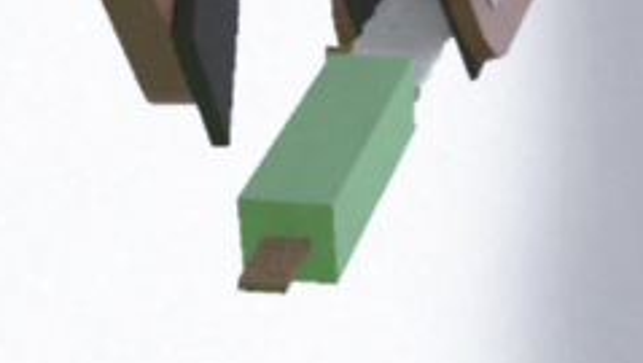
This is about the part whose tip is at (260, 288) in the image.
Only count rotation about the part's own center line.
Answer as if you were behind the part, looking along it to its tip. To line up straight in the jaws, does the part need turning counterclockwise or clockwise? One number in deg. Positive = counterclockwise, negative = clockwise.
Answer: -19

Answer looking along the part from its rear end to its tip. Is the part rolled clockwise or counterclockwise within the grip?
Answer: Counterclockwise
